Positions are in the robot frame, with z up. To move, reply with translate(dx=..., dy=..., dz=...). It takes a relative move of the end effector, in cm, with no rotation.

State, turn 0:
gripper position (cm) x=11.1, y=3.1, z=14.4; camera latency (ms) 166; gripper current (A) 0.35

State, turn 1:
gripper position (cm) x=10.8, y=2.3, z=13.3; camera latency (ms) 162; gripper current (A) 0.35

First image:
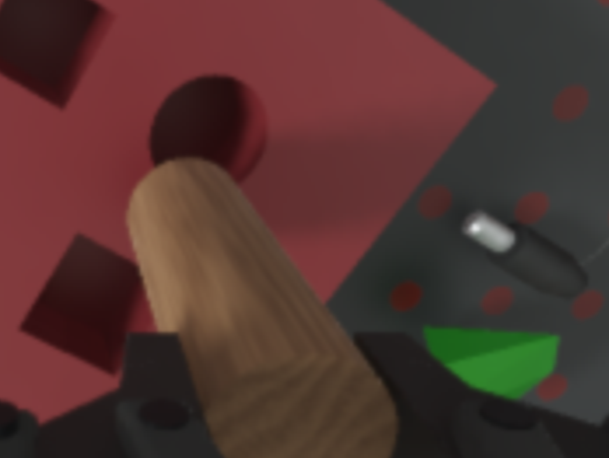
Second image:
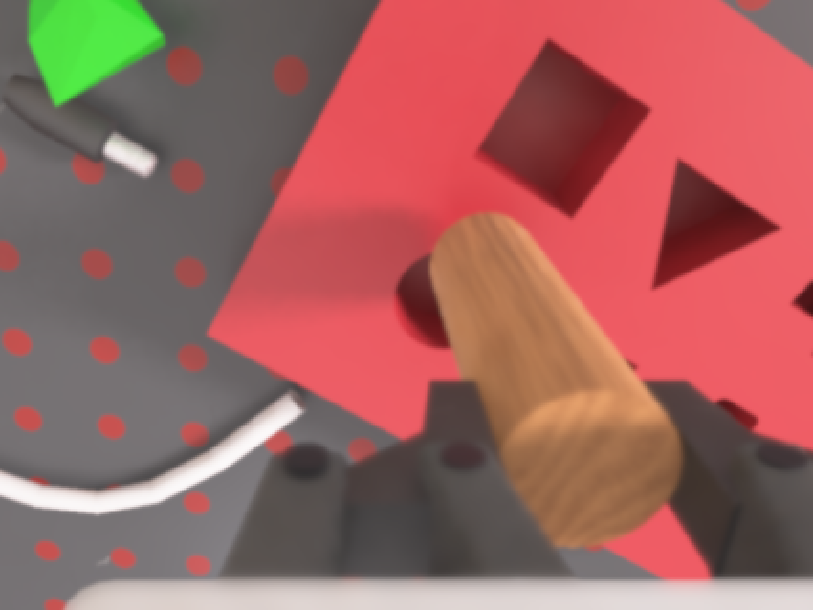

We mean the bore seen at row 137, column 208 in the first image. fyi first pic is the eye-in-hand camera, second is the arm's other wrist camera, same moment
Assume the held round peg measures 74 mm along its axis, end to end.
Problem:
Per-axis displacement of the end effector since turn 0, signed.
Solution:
x=-0.3, y=-0.8, z=-1.1

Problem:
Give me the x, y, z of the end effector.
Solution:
x=10.8, y=2.3, z=13.3

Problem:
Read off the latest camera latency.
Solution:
162 ms

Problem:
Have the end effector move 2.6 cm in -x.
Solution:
translate(dx=-2.6, dy=0.0, dz=0.0)
